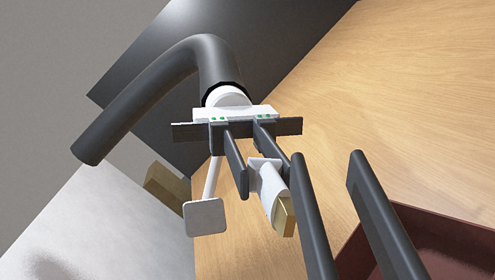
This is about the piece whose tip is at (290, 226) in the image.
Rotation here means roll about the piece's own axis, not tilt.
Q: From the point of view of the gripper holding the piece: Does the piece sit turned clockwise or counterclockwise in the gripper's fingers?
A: Counterclockwise

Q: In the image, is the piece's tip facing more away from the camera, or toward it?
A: Toward

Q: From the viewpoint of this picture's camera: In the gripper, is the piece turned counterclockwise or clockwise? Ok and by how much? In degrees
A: Clockwise, 8 deg
